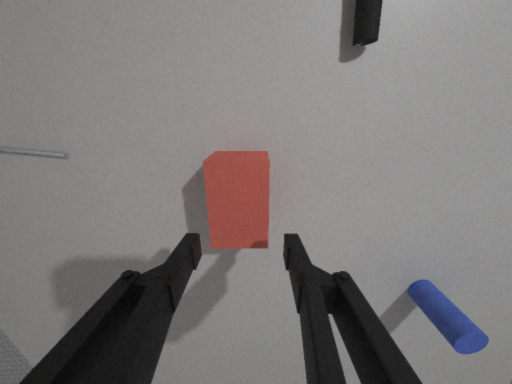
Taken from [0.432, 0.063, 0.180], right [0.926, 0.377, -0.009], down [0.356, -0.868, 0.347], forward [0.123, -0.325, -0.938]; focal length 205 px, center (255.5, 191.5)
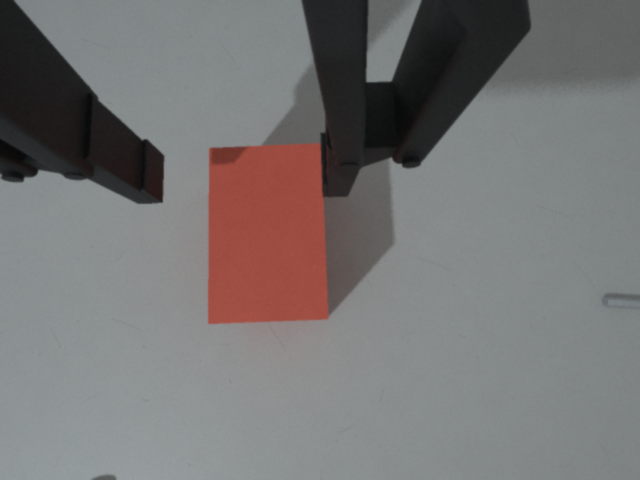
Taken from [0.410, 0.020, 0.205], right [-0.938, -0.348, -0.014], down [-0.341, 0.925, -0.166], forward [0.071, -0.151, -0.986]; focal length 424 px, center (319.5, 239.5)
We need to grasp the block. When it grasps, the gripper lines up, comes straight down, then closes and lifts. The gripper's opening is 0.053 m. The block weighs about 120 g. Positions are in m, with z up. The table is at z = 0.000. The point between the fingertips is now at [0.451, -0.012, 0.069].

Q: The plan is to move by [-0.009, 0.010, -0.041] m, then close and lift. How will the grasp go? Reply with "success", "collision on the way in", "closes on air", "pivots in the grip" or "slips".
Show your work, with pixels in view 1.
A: Open fingertips: [207, 201] and [273, 201]
Their height above the table: 0.027 m
Way in: clear.
The fingers overlap it by 0.016 m from their tips.
Width at the pads: 0.044 m
Once gripped, the pads press on it head-on.
Weight: about 120 g
Center of mass: [240, 197], 0.001 m horizontally from the middle of where it's gripped
The pads can hold that.
Answer: success

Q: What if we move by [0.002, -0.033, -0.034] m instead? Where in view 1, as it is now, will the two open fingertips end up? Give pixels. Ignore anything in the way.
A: [202, 252] and [265, 252]

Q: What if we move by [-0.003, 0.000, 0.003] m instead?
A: [195, 246] and [280, 246]
